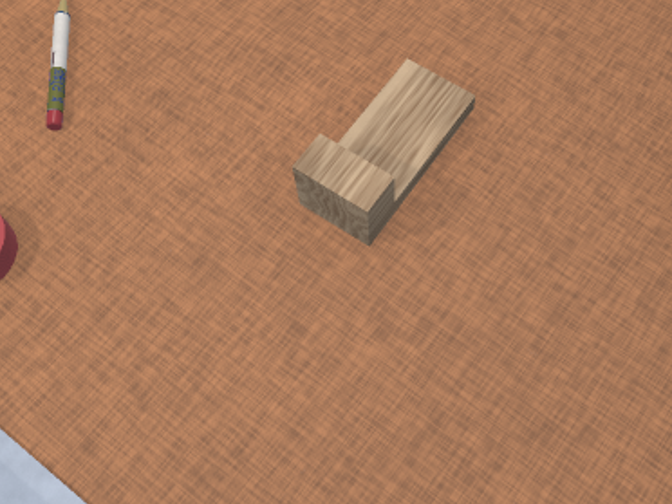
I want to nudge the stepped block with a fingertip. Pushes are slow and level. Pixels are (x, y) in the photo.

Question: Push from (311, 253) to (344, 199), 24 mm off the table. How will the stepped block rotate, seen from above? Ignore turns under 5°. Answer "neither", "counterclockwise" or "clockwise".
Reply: neither
